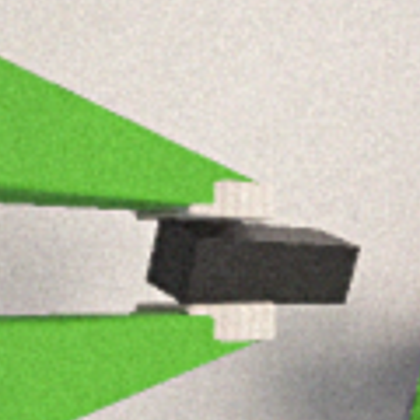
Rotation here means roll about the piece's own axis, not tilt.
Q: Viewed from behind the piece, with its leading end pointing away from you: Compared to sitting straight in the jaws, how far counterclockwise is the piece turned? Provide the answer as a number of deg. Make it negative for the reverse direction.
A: -19.6
